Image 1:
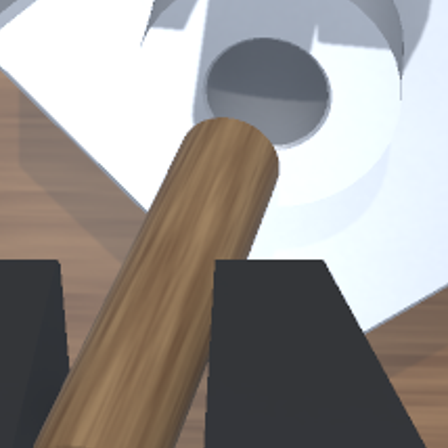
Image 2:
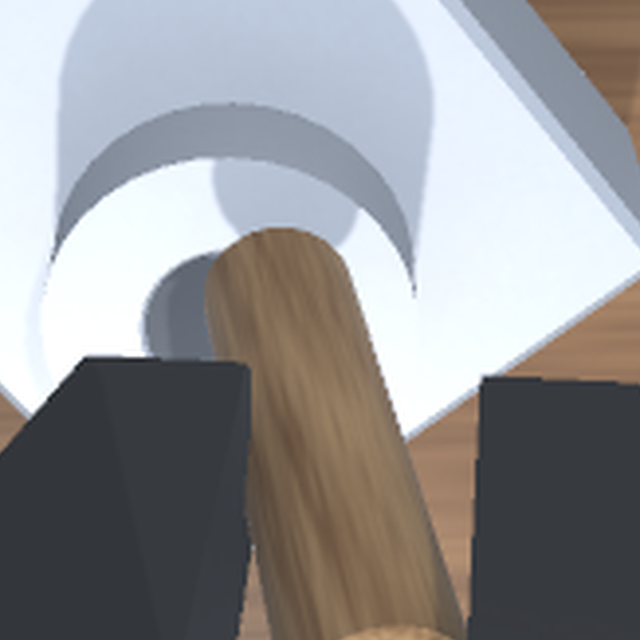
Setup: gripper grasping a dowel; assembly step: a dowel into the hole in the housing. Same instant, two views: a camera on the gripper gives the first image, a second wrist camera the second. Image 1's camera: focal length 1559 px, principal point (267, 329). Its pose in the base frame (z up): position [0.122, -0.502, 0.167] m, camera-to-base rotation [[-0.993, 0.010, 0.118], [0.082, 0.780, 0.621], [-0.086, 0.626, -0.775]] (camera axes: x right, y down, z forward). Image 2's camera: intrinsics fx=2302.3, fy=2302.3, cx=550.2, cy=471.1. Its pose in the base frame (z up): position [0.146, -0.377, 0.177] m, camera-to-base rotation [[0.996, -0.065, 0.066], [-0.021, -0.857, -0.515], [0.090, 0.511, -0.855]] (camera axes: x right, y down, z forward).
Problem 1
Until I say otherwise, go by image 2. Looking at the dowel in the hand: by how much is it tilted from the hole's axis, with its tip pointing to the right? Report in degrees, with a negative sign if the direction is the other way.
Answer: -7

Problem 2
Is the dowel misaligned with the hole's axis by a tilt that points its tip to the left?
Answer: Yes

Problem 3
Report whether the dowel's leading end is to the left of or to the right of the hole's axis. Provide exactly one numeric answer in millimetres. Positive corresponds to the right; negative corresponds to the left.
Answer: 2.6

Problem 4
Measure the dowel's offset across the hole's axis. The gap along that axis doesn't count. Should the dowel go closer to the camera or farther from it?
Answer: Farther
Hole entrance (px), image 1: (266, 95)
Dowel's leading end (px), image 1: (229, 162)
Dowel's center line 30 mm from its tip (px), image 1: (124, 402)
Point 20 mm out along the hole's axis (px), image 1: (242, 239)
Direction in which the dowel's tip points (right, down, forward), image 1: [0.21, -0.61, 0.76]
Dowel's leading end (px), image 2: (278, 295)
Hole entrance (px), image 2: (231, 331)
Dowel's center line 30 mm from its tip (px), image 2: (356, 591)
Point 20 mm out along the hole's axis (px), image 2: (220, 512)
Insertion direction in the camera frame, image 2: [-0.09, -0.51, 0.85]
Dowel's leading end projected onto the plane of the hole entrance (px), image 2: (279, 267)
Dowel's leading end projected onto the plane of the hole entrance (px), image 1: (234, 138)
